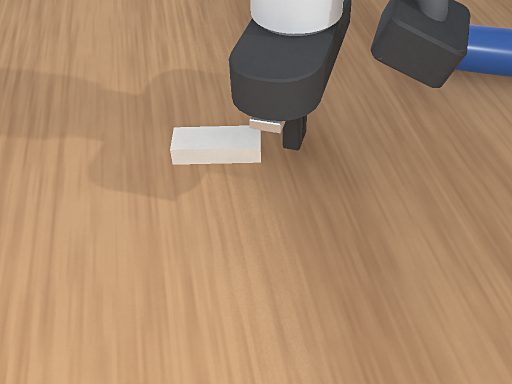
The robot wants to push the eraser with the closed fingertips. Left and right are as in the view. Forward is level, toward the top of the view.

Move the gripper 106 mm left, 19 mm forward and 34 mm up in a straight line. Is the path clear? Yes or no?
No
